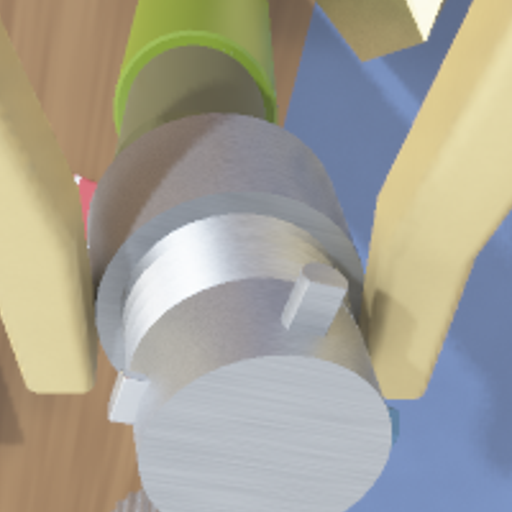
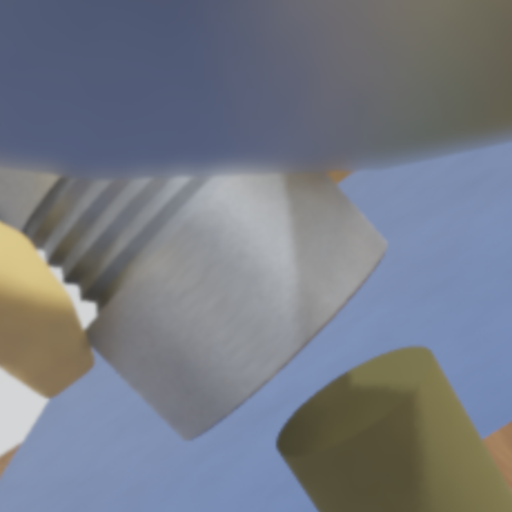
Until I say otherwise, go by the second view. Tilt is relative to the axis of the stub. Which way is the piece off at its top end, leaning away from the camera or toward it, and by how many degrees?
Away from the camera, 8°
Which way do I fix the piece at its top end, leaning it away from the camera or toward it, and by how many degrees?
Toward the camera, 8°
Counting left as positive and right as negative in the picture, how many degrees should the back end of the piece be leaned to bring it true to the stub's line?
-10°
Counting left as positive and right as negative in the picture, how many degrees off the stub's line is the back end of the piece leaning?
10°
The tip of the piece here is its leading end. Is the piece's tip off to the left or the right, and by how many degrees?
The right, 10°
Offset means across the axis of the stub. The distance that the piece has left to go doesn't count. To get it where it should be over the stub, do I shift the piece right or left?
right
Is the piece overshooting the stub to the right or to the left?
left
